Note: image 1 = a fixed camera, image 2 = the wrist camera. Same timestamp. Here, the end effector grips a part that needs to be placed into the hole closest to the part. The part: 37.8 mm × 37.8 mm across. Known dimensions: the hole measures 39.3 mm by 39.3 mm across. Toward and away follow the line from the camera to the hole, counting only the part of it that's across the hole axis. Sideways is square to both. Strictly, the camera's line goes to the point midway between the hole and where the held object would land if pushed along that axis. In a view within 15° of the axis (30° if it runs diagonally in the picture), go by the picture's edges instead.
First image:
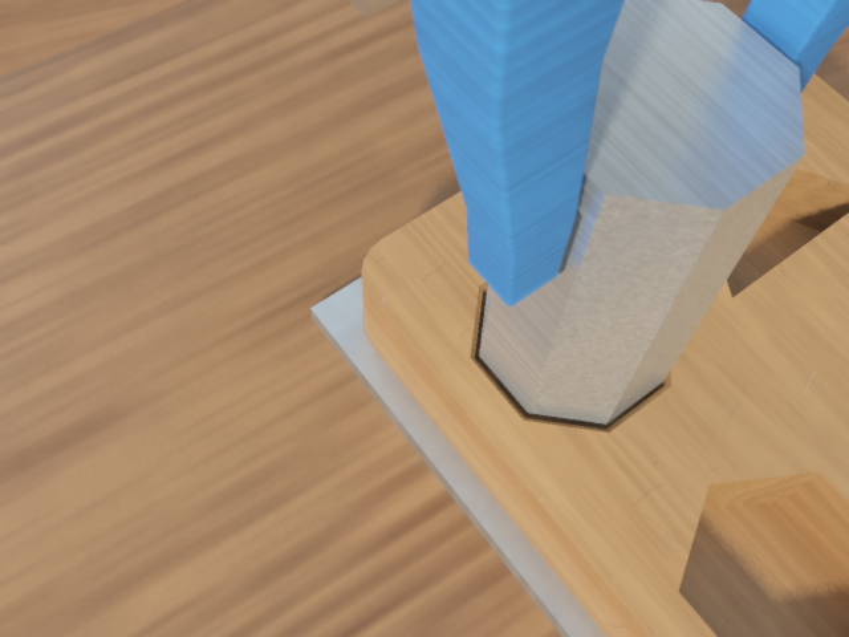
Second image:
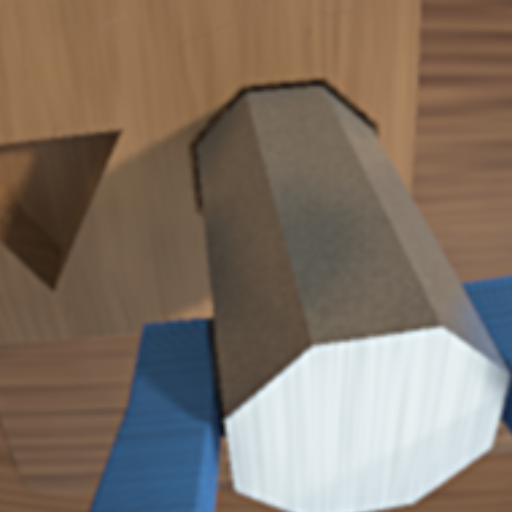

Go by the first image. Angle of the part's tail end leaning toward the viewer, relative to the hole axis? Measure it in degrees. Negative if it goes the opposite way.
0
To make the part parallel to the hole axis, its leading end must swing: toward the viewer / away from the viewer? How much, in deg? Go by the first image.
0°
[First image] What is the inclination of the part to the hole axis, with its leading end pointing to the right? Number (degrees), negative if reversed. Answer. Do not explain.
0
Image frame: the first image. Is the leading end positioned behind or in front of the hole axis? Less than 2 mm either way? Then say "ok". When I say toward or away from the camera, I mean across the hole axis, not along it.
ok
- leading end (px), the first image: [573, 334]
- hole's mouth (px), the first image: [572, 334]
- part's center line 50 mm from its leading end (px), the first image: [627, 193]
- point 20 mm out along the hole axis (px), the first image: [591, 286]
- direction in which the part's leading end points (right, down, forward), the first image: [-0.04, 0.47, 0.88]
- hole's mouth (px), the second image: [286, 169]
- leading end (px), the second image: [286, 169]
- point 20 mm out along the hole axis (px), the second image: [302, 219]
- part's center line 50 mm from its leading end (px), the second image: [334, 321]
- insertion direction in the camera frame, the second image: [-0.13, -0.51, 0.85]
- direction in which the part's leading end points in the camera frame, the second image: [-0.13, -0.51, 0.85]
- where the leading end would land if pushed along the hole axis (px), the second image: [286, 168]
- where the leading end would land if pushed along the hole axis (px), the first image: [573, 335]
